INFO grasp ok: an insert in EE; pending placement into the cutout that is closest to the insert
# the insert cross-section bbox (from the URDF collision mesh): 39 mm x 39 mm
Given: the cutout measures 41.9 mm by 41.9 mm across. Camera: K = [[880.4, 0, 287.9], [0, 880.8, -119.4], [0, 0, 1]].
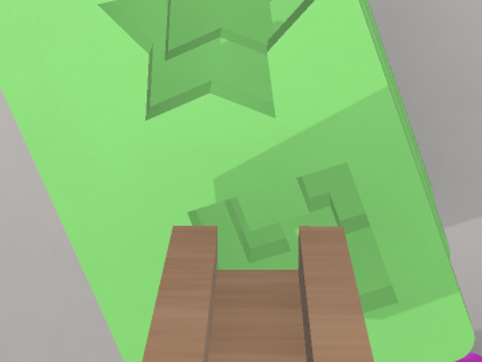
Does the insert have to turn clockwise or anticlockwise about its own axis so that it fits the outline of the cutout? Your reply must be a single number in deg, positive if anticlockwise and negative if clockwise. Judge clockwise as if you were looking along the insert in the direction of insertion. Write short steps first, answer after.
Across its tip, its midline runs from [177, 306] to [335, 307]
Matched to the cutout, that would run from [182, 334] to [331, 279]
So it's rolled about 20° clockwise
Answer: +20
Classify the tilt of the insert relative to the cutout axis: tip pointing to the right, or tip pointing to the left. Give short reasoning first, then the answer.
Tip at [256, 306]
10 mm back along its center line: [256, 330]
If it were straight, that would be at [255, 338]
The difference has a component of 1.3 px to the right
At about 4.55 px/mm, that's 1.3 / 4.55 = 0.3 mm
Its rear end leans asin(0.3 / 10) = 2° that way, so its tip points to the left
Answer: Left
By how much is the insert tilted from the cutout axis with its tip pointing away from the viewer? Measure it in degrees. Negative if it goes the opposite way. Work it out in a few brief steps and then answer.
Tip at [256, 306]
10 mm back along its center line: [256, 330]
If it were straight, that would be at [255, 338]
The difference has a component of 7.4 px toward the viewer
At about 3.93 px/mm, that's 7.4 / 3.93 = 1.9 mm
Its rear end leans asin(1.9 / 10) = 11° that way, so its tip points away from the viewer
Answer: +11
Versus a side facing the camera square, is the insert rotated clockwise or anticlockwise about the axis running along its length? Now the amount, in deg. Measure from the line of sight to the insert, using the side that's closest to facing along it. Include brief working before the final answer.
Across its tip, its midline runs from [177, 306] to [335, 307]
Square to the camera, that would run from [177, 308] to [335, 305]
So it's rolled about 1° clockwise
Answer: Clockwise, 1 degree
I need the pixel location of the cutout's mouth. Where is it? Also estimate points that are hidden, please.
[294, 258]
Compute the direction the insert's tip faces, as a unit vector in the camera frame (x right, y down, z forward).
[-0.03, -0.03, 1.00]
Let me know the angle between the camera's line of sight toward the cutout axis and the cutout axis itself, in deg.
36 degrees
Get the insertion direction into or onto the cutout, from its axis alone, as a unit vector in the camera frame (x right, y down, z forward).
[0.00, -0.22, 0.98]
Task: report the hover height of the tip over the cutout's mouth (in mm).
18.4 mm
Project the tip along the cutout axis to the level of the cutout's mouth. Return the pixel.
[259, 256]
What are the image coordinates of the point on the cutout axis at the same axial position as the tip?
[294, 308]
